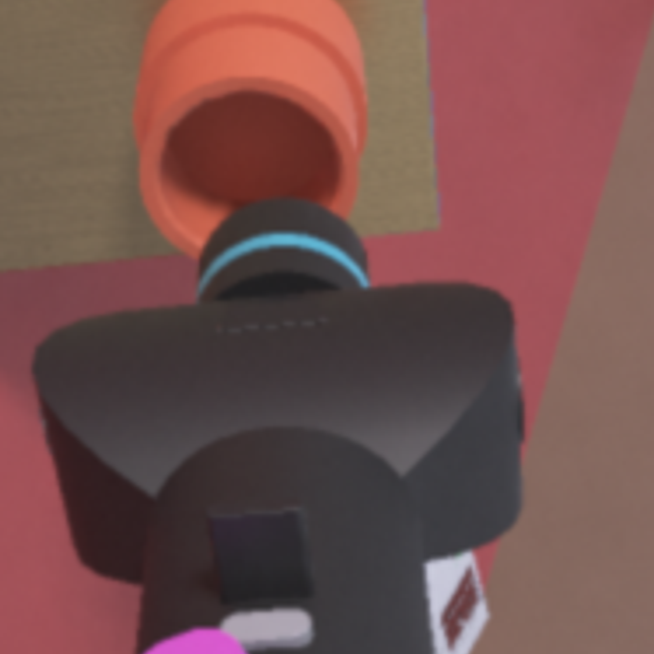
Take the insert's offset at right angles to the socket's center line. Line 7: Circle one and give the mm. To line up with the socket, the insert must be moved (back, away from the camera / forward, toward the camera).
Forward, toward the camera, 1.8 mm

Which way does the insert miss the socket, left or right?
right
